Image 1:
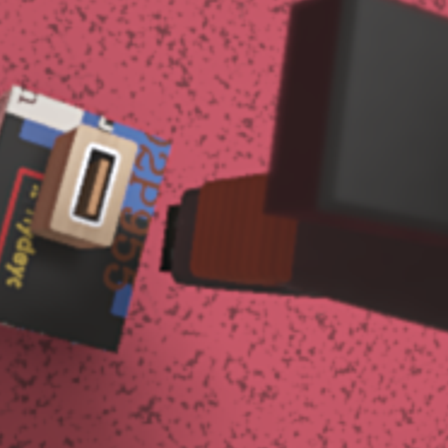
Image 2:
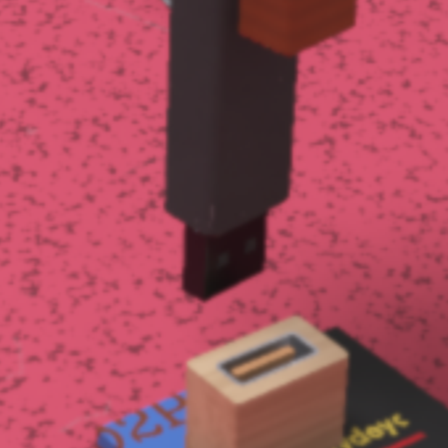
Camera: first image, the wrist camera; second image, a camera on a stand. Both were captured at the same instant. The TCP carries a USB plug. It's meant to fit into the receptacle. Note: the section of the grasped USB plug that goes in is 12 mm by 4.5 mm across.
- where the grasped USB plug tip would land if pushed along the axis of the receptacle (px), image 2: [223, 289]
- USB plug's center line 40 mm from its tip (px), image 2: [235, 14]
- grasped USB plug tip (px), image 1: [174, 240]

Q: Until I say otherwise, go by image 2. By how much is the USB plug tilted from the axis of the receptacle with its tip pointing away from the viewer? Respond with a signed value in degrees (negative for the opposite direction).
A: -1

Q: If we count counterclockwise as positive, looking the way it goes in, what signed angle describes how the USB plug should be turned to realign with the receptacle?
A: -8°

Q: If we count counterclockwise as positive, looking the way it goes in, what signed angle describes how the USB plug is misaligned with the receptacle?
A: 8°
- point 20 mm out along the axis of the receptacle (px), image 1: [134, 173]
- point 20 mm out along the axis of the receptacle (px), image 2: [273, 230]

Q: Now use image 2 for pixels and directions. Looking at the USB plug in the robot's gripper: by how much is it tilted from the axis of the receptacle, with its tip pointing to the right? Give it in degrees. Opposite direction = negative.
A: -1
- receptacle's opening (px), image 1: [94, 185]
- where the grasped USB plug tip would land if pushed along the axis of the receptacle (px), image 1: [171, 240]

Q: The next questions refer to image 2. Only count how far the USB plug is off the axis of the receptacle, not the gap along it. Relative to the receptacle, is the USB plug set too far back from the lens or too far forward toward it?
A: Too far back from the lens, 16.0 mm.

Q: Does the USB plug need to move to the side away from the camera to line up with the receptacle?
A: No
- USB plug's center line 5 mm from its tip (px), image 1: [185, 239]
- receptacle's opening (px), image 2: [267, 358]
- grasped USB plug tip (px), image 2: [223, 281]
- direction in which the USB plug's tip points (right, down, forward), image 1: [-0.54, 0.00, 0.84]
